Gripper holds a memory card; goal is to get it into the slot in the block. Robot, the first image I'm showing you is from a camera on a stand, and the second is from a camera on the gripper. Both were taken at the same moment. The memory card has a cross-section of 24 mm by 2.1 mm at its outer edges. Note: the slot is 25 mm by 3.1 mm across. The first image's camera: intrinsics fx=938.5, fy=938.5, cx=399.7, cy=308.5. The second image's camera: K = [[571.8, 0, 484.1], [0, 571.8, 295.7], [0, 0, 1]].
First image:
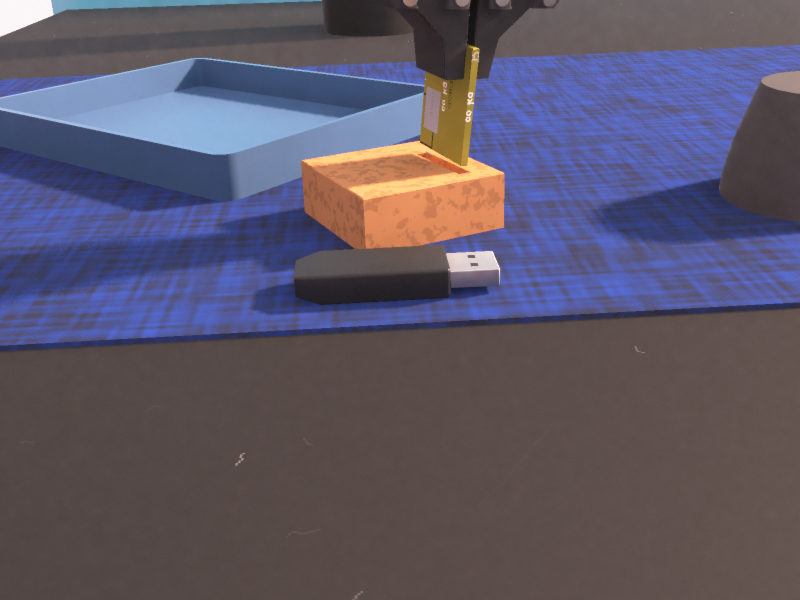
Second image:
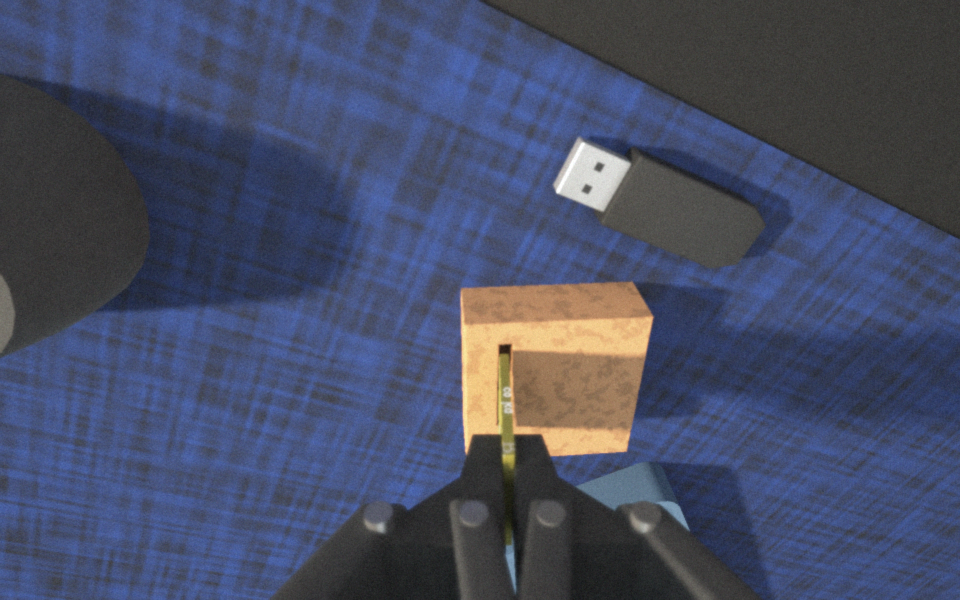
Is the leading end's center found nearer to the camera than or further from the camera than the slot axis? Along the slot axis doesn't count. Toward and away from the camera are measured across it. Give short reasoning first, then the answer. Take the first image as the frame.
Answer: The first image: leading end at [442, 154], slot at [441, 162]
The second image: leading end at [503, 395], slot at [504, 386]
Let g be the gap along the axis, d the offset away from the first image's camera, and s the offset to the right in the first image
s ≈ 0.3 mm
In the first image it looks 2.4 mm out along the axis: 0.96 g + 0.27 d = 2.4
In the second image it looks -0.8 mm across the axis (right is positive): -0.62 d - 0.79 s = -0.8
Solving: g = 2.2 mm, d = 0.9 mm
=> Further
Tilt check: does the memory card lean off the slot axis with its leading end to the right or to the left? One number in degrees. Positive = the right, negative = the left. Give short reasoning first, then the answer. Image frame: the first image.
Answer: Leading end at [442, 154]
20 mm back along its center line: [449, 84]
If it were straight, that would be at [441, 83]
The difference has a component of 7.4 px to the right
At about 3.6 px/mm, that's 7.4 / 3.6 = 2.1 mm
Its rear end leans asin(2.1 / 20) = 6° that way, so its leading end points to the left
=> -6
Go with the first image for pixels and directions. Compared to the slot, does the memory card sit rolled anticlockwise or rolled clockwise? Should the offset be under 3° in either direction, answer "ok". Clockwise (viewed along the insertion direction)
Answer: ok
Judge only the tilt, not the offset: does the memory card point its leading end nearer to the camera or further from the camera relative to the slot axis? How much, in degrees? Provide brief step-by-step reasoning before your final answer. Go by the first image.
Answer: Leading end at [442, 154]
20 mm back along its center line: [449, 84]
If it were straight, that would be at [441, 83]
The difference has a component of 0.1 px nearer to the camera
At about 0.72 px/mm, that's 0.1 / 0.72 = 0.1 mm
Its rear end leans asin(0.1 / 20) = 0° that way
=> 0°
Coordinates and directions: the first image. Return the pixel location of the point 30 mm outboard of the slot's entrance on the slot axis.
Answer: [440, 55]
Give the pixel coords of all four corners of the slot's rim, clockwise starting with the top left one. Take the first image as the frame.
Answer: [416, 153], [425, 151], [469, 171], [459, 173]
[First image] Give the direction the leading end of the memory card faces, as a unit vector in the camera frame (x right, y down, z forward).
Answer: [-0.07, 0.90, 0.43]
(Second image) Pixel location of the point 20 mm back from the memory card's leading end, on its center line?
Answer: [505, 456]
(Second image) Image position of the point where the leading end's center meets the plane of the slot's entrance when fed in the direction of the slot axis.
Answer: [502, 389]
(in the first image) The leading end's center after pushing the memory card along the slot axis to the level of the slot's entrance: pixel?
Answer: [442, 161]
